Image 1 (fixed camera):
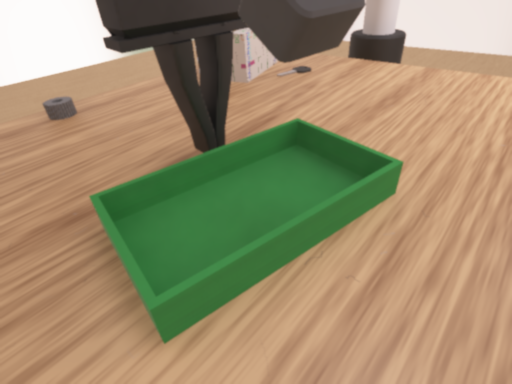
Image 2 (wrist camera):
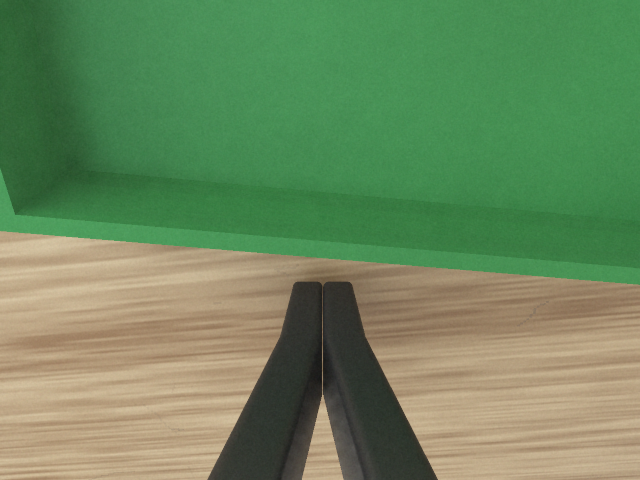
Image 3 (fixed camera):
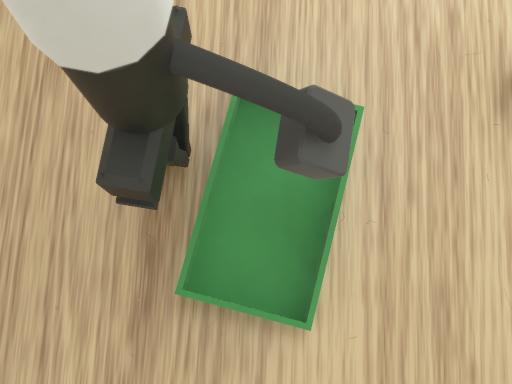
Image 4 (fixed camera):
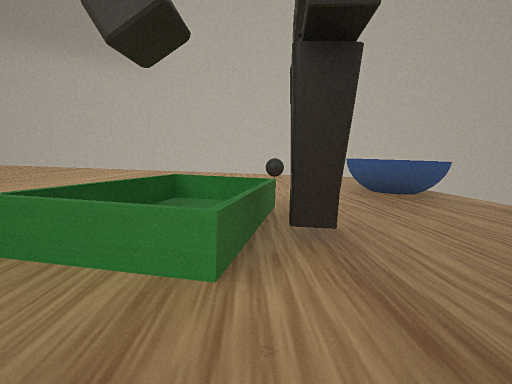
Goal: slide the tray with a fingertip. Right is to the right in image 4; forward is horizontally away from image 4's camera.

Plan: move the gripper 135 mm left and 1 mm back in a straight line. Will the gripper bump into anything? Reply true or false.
true
